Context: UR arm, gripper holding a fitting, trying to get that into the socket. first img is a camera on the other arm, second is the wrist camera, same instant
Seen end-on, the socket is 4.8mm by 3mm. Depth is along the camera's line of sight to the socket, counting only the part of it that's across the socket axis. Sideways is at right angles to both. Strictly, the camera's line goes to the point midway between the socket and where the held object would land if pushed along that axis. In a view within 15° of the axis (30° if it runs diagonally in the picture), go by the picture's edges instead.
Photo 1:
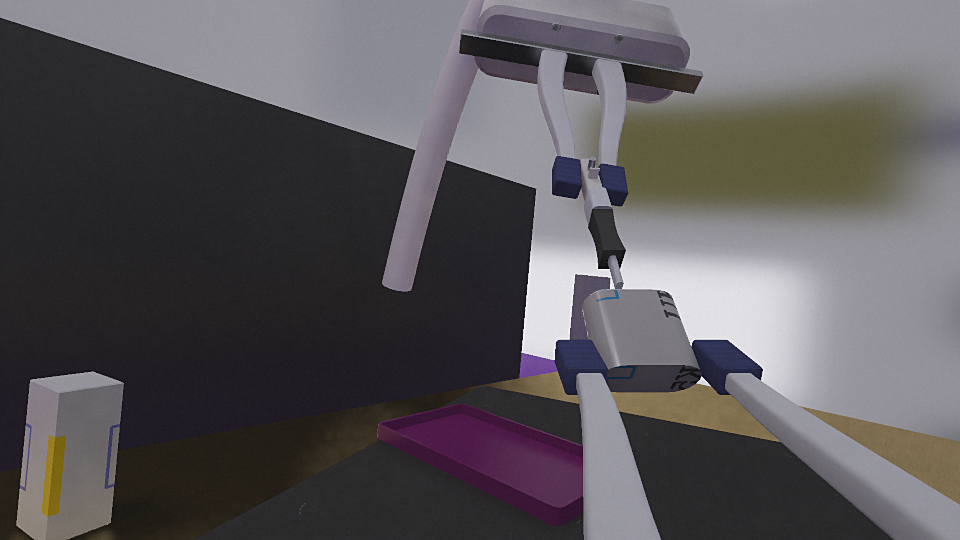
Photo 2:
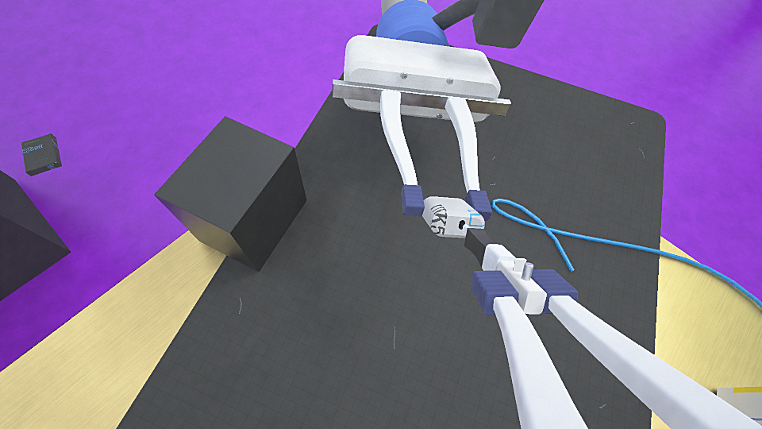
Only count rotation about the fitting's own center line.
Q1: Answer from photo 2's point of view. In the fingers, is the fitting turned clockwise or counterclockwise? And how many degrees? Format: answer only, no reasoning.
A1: 7 degrees clockwise
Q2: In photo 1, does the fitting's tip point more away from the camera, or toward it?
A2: Toward
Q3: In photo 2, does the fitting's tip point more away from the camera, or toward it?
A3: Away
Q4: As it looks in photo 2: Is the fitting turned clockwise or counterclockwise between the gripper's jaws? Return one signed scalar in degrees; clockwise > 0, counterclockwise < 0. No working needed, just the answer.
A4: +7
